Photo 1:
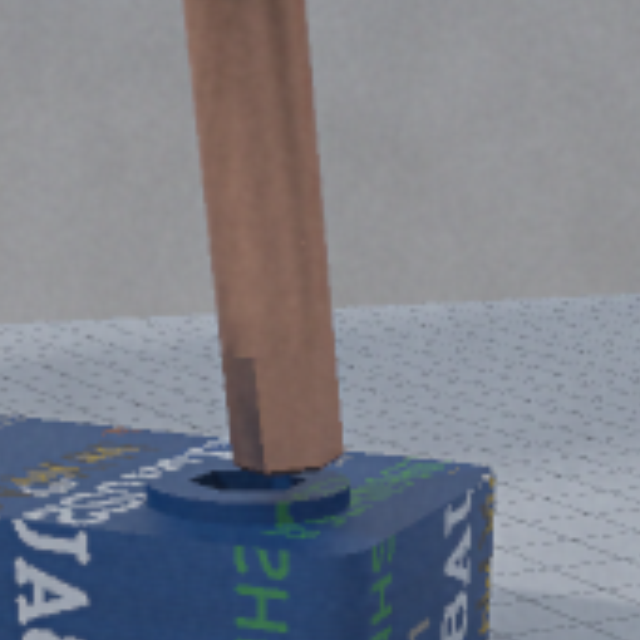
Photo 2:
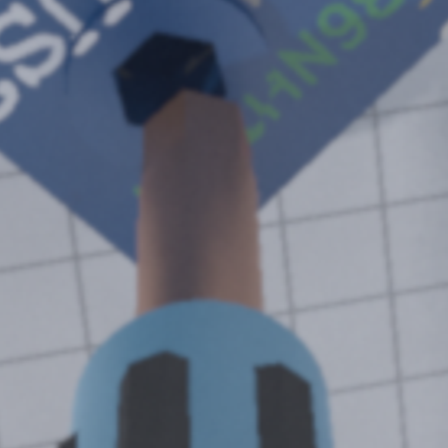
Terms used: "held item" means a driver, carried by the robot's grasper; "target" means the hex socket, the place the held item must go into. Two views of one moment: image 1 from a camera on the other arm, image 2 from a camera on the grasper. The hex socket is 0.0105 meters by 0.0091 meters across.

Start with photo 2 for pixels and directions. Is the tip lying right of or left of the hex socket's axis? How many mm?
1.3 mm right
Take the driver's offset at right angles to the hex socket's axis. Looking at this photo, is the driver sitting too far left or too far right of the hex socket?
It's sitting too far right.
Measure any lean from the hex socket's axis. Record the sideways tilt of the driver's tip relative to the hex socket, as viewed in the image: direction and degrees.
Right, 6°
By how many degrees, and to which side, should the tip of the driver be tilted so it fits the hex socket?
6° to the left
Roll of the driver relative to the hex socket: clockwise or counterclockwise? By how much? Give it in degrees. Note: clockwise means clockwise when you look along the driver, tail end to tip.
0 degrees
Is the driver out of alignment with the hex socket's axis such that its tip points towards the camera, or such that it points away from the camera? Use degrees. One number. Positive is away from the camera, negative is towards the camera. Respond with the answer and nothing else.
2
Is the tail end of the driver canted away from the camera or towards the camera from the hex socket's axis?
towards
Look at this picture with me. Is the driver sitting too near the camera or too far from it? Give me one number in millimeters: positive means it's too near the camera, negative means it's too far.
-4.5 mm
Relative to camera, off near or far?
Far
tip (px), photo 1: (289, 464)
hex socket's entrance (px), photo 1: (248, 480)
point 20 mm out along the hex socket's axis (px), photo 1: (247, 241)
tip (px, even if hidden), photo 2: (197, 135)
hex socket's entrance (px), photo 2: (170, 83)
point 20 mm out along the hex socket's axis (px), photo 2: (195, 199)
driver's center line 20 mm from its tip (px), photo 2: (199, 256)
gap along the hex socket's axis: 2.1 mm
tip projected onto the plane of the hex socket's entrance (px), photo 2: (195, 124)
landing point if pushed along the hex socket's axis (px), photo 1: (289, 488)
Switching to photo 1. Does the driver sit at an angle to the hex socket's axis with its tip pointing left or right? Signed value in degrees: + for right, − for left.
6
